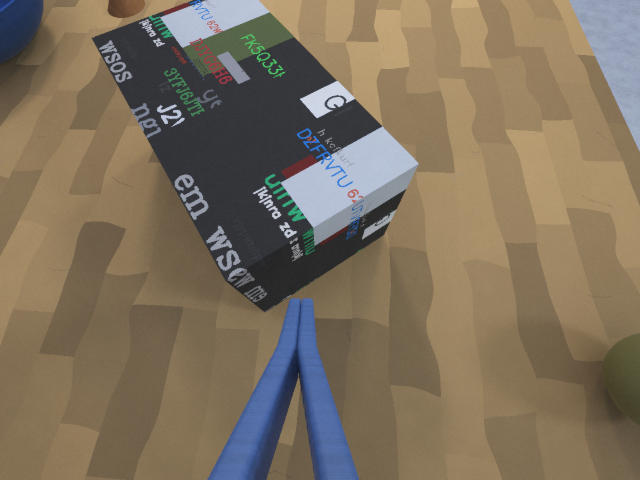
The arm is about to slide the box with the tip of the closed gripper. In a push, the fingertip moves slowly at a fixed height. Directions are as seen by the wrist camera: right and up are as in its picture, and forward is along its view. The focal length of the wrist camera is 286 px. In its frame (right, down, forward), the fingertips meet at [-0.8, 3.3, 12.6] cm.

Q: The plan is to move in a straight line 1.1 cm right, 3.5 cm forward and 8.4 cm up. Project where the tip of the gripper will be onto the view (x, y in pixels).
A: [325, 149]

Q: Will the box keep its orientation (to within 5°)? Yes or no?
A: No

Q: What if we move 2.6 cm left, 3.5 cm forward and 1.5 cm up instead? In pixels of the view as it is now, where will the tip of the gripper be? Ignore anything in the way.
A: [260, 271]

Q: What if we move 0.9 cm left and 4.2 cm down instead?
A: [281, 411]

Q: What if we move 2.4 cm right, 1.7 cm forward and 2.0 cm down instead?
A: [352, 347]

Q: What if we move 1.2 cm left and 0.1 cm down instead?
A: [275, 317]
